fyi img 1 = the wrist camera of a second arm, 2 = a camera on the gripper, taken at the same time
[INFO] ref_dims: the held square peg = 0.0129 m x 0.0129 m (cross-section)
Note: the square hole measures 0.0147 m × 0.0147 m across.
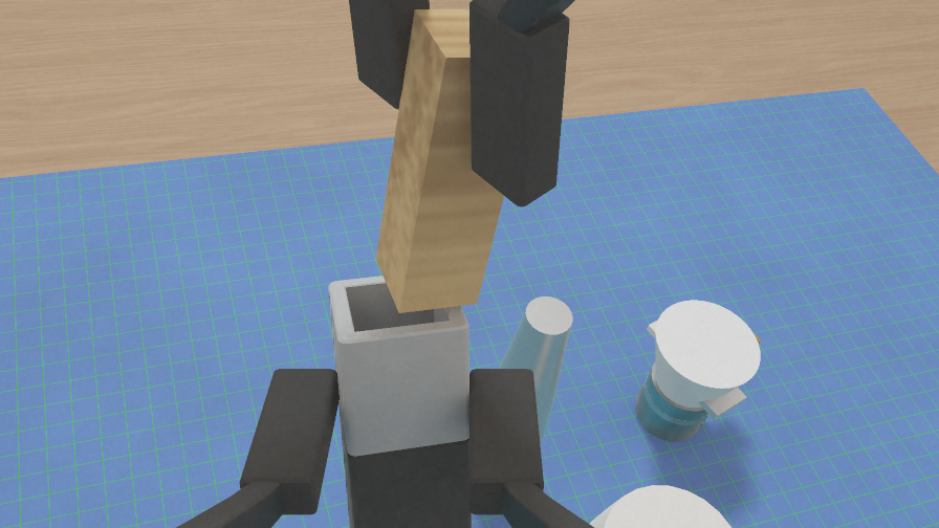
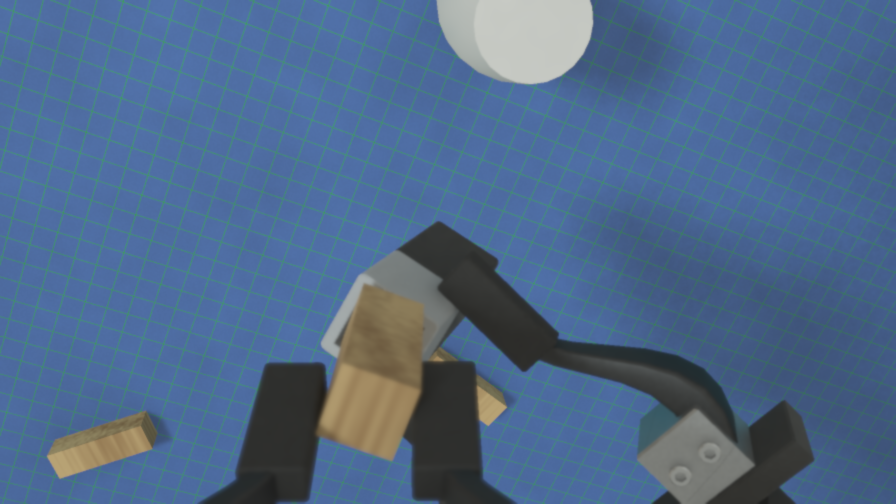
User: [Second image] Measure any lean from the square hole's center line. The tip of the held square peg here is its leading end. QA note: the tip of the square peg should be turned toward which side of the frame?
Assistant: Right
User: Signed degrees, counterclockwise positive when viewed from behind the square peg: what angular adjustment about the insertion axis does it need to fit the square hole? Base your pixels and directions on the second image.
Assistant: -9
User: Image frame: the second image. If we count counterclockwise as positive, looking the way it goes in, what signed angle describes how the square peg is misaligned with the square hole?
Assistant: 9°
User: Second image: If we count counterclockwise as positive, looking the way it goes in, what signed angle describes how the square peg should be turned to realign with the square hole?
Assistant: -9°
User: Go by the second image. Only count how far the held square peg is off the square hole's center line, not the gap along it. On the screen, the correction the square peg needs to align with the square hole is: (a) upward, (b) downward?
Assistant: (b) downward
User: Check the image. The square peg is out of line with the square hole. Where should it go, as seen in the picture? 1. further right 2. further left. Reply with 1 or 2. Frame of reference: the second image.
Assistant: 2
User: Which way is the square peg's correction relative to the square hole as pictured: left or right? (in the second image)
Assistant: Left
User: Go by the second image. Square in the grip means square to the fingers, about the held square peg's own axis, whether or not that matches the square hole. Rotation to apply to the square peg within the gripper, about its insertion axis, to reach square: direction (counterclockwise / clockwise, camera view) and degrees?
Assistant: counterclockwise, 21°
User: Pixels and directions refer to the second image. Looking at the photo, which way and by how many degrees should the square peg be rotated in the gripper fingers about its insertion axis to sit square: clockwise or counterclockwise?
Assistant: counterclockwise, 21°
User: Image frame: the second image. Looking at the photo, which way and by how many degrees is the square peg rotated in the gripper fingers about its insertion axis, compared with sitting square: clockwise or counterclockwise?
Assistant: clockwise, 21°
